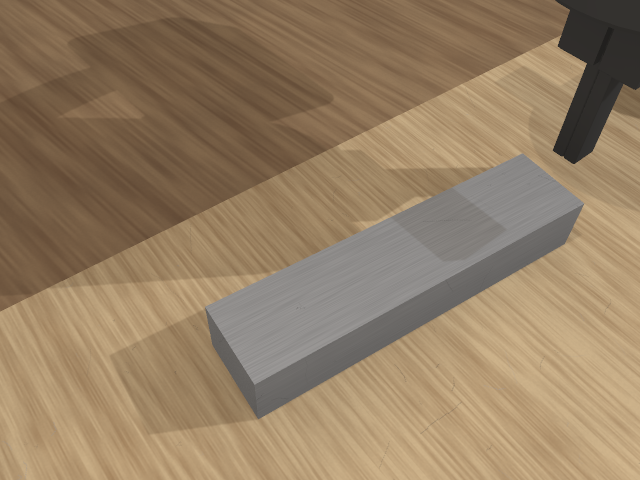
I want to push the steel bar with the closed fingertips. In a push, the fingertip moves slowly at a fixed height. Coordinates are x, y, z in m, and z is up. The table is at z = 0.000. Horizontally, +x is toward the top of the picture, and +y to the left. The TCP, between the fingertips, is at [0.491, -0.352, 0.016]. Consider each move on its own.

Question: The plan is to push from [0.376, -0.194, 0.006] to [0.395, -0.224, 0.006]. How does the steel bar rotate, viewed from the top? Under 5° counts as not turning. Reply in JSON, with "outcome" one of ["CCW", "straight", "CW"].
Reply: {"outcome": "straight"}

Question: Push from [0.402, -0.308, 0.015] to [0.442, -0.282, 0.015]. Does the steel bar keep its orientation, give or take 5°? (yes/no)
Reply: no

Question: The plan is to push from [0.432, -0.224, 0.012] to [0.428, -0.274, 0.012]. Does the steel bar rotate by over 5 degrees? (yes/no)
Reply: yes

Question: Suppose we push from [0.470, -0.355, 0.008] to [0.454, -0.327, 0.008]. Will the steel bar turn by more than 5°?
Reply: No.

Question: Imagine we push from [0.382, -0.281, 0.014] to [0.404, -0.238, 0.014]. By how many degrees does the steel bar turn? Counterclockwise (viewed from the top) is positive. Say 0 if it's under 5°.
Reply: -15

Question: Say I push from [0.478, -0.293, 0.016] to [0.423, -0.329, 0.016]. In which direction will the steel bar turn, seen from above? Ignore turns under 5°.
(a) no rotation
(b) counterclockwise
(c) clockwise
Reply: c

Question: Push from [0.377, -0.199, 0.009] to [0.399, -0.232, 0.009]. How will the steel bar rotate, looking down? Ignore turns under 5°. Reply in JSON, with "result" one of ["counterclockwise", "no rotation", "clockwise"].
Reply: {"result": "no rotation"}

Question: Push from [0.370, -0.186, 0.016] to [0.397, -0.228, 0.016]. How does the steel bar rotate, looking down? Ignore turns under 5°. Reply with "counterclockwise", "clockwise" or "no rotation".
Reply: no rotation

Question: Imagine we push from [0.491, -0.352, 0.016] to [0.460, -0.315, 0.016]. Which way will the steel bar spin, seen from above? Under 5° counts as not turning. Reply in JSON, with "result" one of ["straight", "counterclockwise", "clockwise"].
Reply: {"result": "straight"}

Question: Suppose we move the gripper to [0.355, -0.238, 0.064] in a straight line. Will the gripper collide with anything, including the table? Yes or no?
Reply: Yes
